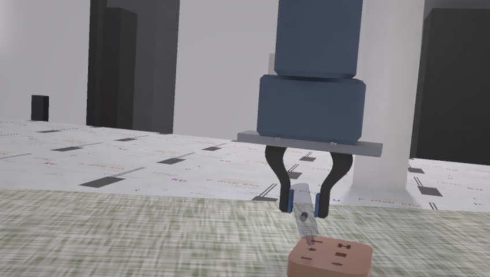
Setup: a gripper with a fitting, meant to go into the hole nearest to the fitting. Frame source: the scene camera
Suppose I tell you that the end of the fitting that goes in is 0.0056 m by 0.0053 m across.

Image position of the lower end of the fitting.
[311, 244]
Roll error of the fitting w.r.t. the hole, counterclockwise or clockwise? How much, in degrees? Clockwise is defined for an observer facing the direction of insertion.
Hard to tell from this view: somewhere between 7° clockwise and 47° counterclockwise. I'd look again from closer, or from another side.
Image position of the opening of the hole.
[311, 249]
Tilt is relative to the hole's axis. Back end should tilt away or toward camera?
away
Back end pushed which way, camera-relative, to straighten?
Away from the camera.
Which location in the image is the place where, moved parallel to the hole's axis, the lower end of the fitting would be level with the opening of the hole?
[310, 251]
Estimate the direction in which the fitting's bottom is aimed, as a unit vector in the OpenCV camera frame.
[0.23, 0.95, 0.23]
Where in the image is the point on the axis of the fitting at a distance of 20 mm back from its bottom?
[305, 216]
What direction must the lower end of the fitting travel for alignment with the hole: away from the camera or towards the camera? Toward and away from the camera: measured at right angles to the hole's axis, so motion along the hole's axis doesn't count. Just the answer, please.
away
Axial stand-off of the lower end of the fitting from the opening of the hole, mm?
5.2 mm
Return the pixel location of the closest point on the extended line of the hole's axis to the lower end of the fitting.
[312, 241]
